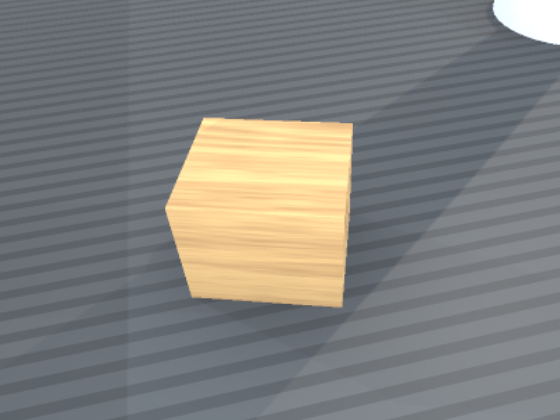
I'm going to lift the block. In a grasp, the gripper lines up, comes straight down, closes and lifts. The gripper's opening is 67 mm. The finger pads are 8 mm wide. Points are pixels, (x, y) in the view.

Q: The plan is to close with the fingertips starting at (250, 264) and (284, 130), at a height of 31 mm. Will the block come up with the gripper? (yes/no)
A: yes
